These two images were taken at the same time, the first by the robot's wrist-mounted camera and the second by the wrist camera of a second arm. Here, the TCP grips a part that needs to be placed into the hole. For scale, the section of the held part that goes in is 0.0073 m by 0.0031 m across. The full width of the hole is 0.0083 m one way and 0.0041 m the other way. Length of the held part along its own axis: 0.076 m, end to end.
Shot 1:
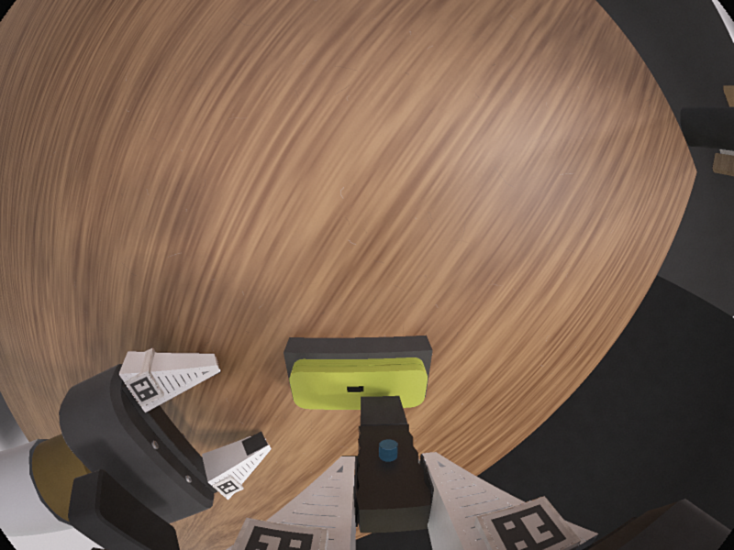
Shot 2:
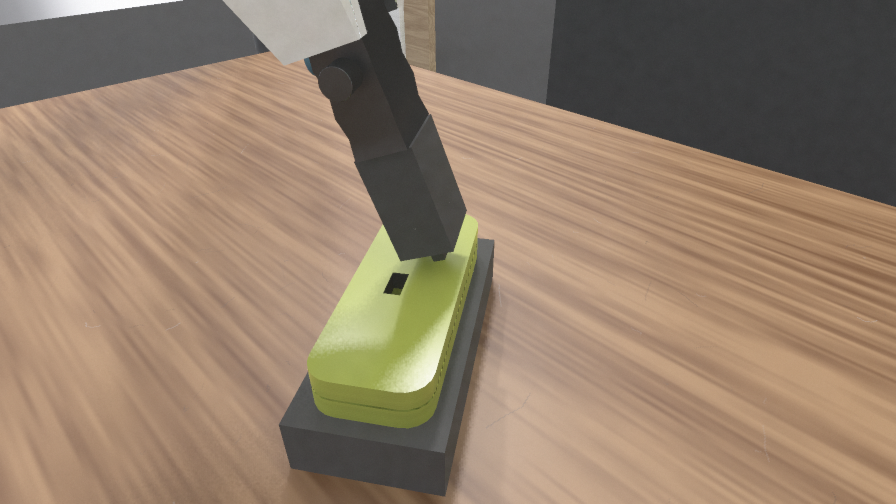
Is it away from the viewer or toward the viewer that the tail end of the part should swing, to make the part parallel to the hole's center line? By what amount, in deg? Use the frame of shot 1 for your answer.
19 degrees away
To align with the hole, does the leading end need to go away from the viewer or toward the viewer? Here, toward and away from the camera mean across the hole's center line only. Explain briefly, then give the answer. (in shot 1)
Shot 1: leading end at [379, 403], hole at [355, 389]
Shot 2: leading end at [442, 252], hole at [396, 283]
Let g be the gap along the axis, d the offset away from shot 1's camera, and s the offset to the right in shot 1
s ≈ 11.5 mm
In shot 1 it looks 7.5 mm out along the axis: 0.68 g + 0.73 d - 0.04 s = 7.5
In shot 2 it looks 6.8 mm out along the axis: 0.79 g - 0.17 d + 0.58 s = 6.8
Solving: g = 2.1 mm, d = 9.0 mm
Final answer: toward
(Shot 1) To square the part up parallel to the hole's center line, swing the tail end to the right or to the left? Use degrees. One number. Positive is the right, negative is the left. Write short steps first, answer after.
Leading end at [379, 403]
50 mm back along its center line: [387, 465]
If it were straight, that would be at [388, 491]
The difference has a component of 0.7 px to the left
At about 2.8 px/mm, that's 0.7 / 2.8 = 0.2 mm
Its tail end leans asin(0.2 / 50) = 0° that way
Final answer: 0
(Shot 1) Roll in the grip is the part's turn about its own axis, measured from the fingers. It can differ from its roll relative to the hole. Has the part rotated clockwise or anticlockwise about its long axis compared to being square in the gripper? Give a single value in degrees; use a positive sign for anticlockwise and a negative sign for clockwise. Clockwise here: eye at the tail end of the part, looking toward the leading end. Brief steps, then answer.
Across its leading end, its midline runs from [372, 403] to [386, 403]
Square in the fingers, that would run from [372, 403] to [386, 403]
So it's rolled about 0°
Final answer: 0
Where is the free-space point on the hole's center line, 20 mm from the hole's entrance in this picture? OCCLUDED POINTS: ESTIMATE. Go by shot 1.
[355, 419]
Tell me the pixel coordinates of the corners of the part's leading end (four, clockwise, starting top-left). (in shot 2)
[439, 245], [450, 243], [445, 260], [433, 262]
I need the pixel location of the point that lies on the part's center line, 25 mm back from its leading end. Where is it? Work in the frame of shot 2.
[405, 164]
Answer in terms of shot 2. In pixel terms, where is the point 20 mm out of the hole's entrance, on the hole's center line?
[391, 210]
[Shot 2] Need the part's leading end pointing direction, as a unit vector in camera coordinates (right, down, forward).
[0.33, 0.80, 0.49]
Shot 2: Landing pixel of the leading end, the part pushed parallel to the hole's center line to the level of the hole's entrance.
[442, 259]
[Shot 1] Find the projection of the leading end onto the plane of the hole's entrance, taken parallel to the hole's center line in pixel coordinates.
[379, 400]
